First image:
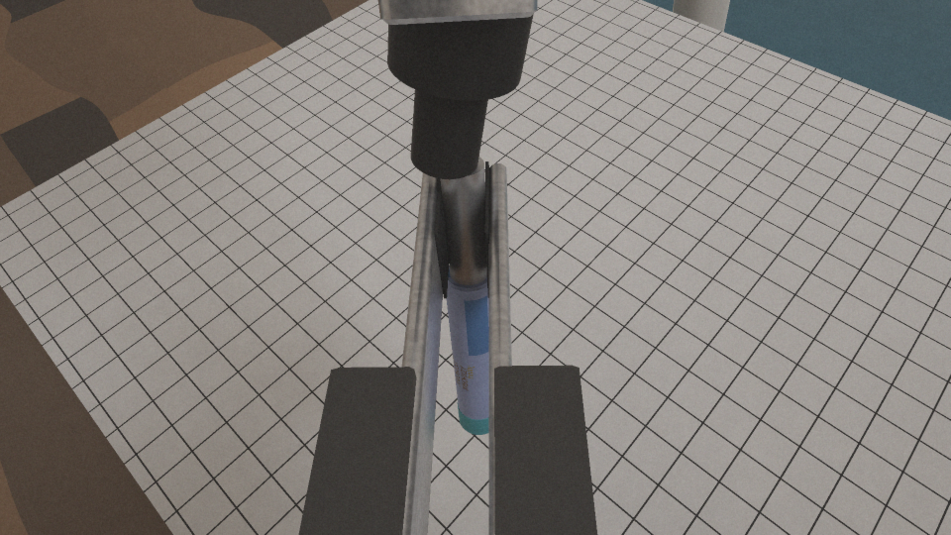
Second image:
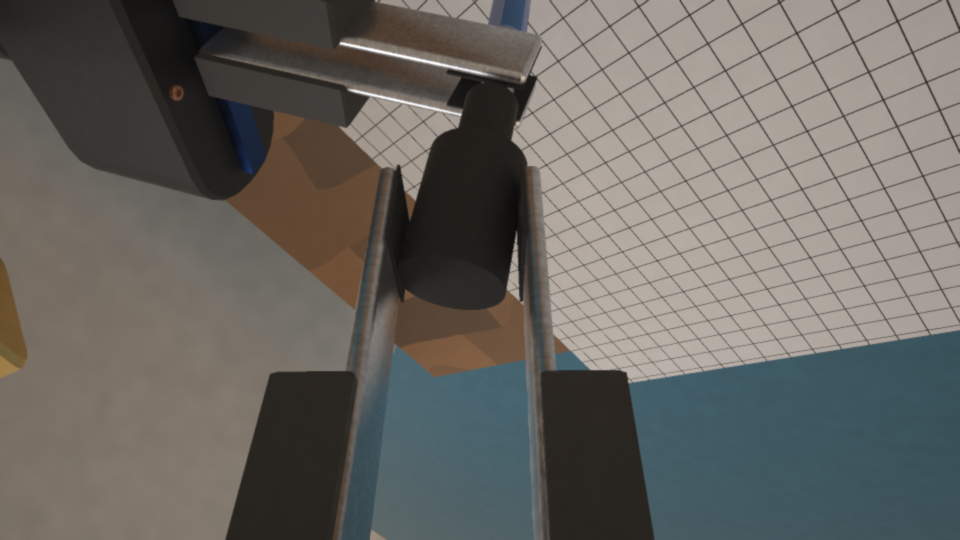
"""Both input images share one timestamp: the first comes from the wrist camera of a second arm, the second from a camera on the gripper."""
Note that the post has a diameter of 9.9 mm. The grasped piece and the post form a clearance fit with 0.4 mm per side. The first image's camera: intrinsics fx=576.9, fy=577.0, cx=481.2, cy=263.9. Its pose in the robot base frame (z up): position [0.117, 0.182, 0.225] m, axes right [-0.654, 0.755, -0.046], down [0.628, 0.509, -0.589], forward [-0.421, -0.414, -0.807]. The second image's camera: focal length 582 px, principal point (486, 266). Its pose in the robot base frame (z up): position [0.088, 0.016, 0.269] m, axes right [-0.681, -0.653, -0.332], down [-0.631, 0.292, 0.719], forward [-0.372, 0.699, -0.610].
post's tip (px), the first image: (461, 164)
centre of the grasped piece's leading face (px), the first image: (444, 160)
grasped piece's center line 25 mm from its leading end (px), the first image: (457, 47)
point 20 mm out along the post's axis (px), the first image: (455, 75)
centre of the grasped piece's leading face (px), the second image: (492, 102)
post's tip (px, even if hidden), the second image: (493, 110)
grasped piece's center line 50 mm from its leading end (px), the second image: (456, 258)
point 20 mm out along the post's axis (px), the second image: (485, 156)
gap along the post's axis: 1 mm
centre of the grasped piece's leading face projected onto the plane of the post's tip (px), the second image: (492, 99)
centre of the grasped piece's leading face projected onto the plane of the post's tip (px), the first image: (445, 166)
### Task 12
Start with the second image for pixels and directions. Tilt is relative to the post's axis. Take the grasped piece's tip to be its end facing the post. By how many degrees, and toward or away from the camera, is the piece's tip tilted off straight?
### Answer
11 degrees, toward the camera.
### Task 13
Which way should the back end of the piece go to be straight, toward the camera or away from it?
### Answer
Toward the camera, by 11°.
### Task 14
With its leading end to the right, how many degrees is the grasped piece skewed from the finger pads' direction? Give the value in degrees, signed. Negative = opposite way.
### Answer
10
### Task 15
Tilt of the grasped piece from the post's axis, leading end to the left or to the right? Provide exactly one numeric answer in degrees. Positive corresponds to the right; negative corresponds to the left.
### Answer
2
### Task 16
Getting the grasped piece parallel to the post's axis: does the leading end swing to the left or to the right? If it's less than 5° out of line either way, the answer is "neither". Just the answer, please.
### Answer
neither
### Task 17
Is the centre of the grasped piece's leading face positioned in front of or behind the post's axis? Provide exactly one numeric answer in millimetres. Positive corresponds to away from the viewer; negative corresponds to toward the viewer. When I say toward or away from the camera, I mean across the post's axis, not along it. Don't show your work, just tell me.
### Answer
-4
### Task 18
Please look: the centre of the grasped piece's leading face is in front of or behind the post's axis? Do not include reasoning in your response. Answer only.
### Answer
in front
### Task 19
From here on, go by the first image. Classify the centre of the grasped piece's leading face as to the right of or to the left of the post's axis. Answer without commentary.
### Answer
left
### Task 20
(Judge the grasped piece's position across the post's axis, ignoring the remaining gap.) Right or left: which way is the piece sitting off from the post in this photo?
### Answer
left
